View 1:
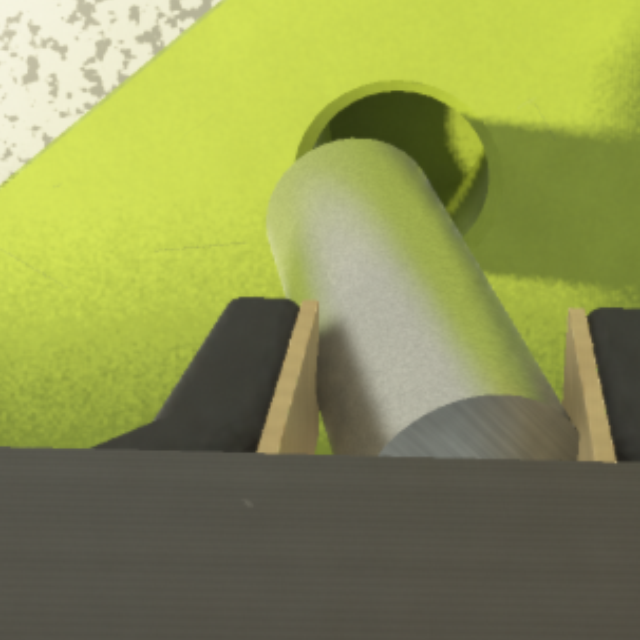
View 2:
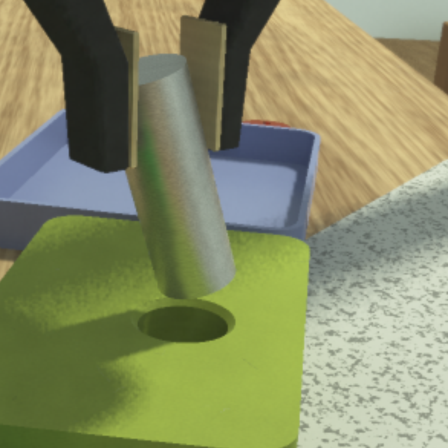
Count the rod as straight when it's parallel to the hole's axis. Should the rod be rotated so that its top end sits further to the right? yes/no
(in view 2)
yes
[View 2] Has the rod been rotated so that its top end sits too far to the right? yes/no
no
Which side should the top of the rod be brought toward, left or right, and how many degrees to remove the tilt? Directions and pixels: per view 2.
Right, 16°
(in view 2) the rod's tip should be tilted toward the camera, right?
yes
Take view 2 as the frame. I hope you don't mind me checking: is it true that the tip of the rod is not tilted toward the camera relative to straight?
Yes
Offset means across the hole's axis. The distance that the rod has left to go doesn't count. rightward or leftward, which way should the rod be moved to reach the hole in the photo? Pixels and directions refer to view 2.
leftward
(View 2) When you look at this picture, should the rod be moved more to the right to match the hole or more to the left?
left
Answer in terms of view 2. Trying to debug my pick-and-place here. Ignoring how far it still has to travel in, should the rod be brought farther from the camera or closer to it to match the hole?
Closer
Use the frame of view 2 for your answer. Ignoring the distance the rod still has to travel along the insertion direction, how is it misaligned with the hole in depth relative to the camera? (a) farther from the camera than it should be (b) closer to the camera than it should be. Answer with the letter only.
a
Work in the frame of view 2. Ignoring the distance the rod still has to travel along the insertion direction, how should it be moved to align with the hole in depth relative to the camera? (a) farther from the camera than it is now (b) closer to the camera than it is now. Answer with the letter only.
b
